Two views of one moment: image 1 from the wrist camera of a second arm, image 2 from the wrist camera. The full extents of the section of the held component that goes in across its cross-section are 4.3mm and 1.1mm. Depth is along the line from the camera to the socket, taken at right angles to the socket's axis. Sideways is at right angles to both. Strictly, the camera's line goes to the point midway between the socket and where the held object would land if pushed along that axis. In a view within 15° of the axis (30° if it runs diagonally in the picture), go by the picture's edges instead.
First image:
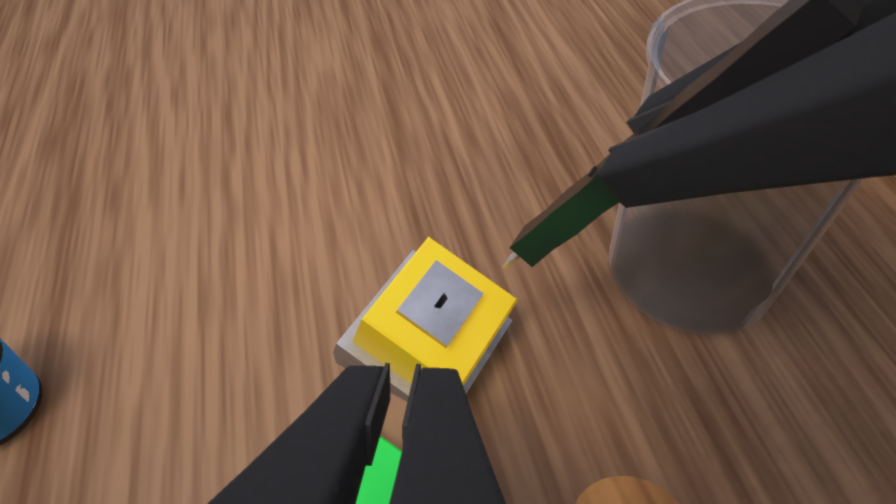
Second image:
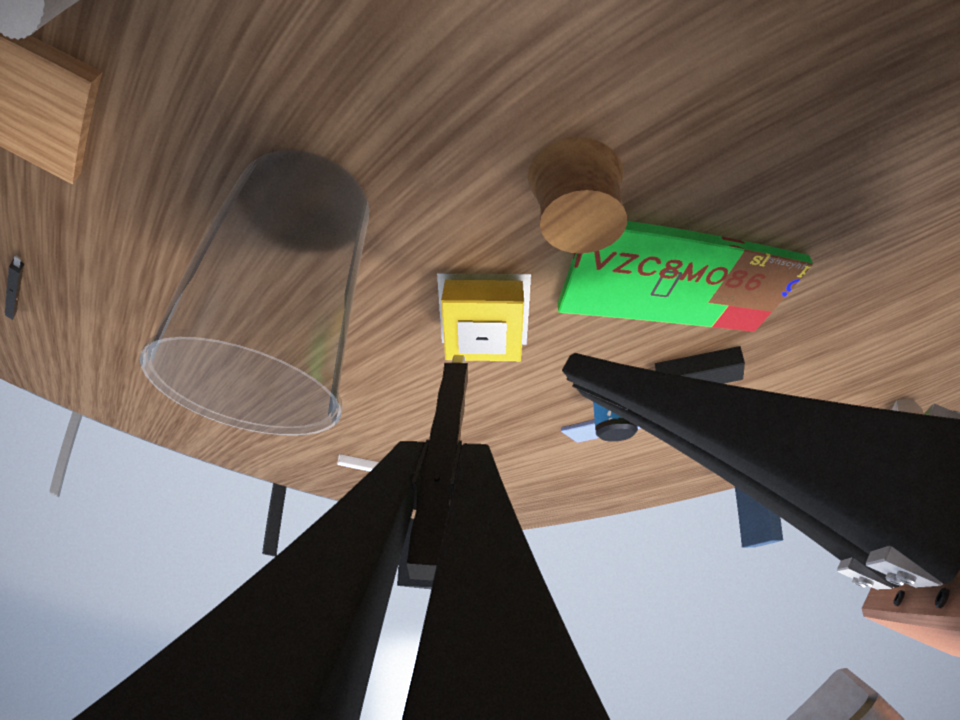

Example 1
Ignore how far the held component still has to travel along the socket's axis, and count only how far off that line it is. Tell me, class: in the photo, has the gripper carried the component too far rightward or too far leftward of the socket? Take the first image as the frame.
It has carried it too far rightward.

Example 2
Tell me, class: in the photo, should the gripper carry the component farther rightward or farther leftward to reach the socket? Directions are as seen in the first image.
It should carry it farther leftward.

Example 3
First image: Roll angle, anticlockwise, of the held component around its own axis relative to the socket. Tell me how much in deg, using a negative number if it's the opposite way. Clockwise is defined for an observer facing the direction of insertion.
0

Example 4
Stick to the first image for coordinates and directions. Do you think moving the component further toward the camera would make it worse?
No

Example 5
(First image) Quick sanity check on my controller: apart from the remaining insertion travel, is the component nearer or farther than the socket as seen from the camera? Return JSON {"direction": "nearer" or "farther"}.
{"direction": "farther"}

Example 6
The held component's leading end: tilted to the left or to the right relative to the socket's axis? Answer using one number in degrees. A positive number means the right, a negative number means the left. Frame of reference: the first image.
-9

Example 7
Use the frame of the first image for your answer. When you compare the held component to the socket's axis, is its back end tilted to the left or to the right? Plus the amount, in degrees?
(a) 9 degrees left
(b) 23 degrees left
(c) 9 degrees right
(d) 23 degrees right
c
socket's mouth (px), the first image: [441, 301]
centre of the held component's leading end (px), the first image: [507, 262]
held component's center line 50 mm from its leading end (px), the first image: [654, 145]
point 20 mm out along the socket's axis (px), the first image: [465, 263]
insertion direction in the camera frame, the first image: [-0.28, 0.48, 0.83]
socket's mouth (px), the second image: [482, 338]
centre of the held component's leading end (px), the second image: [458, 356]
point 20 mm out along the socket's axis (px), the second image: [480, 374]
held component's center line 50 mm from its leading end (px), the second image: [442, 459]
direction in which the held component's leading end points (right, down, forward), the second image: [0.05, -0.53, 0.85]
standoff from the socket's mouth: 19.2 mm
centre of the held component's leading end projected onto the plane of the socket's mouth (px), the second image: [462, 322]
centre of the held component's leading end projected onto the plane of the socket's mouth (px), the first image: [480, 298]

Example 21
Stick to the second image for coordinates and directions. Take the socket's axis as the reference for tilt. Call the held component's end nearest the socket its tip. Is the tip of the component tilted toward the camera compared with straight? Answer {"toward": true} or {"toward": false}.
{"toward": false}

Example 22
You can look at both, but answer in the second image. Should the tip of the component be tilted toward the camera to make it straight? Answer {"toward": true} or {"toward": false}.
{"toward": true}
